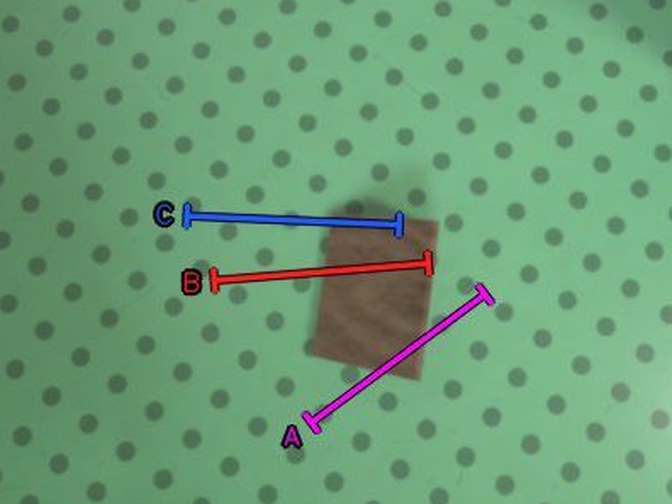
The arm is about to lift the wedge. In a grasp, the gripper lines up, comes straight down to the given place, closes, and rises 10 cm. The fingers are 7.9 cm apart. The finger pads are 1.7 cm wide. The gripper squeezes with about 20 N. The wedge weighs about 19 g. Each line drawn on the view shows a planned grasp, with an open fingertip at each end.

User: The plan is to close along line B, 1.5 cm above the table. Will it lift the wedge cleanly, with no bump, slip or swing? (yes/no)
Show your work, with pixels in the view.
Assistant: Open fingertips: [214, 280] and [428, 263]
Way in: a finger hits the wedge at [432, 239].
Answer: no
